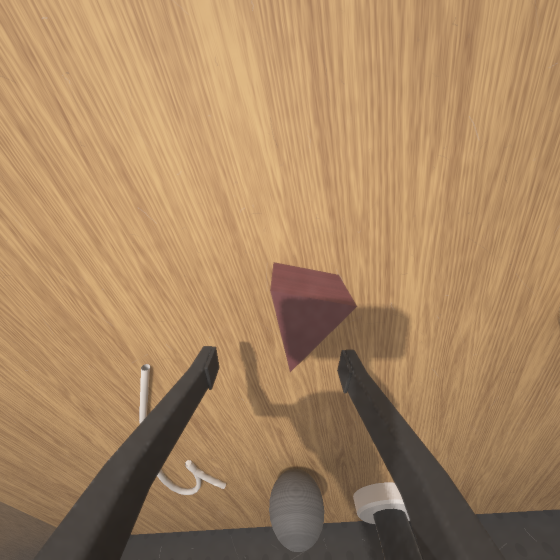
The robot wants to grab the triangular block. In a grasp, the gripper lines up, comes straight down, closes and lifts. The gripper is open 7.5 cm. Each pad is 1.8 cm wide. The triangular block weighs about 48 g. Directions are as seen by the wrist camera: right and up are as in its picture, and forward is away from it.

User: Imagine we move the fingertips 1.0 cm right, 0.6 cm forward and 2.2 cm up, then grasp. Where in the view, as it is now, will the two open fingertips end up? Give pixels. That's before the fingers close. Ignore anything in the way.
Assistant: (235, 320) and (351, 323)

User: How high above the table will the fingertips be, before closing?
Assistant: 2.4 cm

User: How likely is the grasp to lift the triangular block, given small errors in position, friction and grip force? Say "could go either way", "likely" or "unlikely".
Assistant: likely

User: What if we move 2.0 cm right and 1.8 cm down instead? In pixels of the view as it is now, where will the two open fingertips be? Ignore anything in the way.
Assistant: (251, 385) and (371, 388)

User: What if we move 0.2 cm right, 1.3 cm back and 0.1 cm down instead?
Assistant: (214, 367) and (349, 370)

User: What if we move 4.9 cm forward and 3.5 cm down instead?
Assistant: (235, 375) and (322, 377)
